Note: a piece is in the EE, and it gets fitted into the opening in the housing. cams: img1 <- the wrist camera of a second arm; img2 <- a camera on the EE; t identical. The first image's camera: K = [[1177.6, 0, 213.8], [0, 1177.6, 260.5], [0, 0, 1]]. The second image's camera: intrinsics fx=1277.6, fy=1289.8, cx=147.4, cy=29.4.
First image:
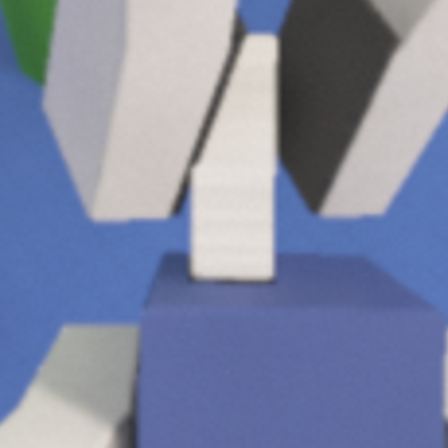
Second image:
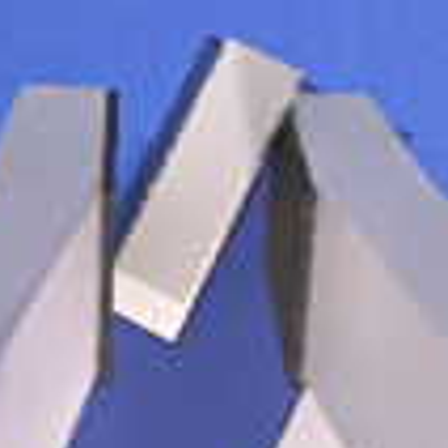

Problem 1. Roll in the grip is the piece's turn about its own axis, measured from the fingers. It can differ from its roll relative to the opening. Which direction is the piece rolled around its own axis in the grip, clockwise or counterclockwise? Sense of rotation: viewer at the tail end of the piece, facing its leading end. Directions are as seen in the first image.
clockwise
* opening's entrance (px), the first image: [229, 269]
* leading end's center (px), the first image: [229, 266]
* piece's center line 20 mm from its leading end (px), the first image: [231, 93]
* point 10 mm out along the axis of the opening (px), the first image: [230, 183]
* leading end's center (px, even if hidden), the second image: [192, 221]
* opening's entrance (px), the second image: [193, 220]
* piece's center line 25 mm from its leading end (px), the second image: [208, 169]
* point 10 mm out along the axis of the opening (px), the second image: [199, 201]
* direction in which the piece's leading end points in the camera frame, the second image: [-0.03, 0.34, 0.94]
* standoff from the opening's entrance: 0 mm
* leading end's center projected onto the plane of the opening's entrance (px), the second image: [192, 221]
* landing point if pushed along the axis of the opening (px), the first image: [229, 269]
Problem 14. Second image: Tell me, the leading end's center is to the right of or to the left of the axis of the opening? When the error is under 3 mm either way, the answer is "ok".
ok
